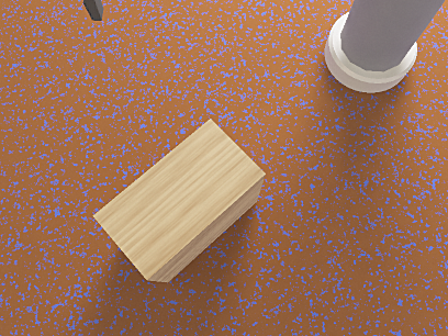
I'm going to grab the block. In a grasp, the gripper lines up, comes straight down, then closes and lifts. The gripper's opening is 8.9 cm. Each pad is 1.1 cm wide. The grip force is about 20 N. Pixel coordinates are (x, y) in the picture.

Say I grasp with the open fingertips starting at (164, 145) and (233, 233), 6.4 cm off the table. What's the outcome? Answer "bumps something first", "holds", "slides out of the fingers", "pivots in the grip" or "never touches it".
holds
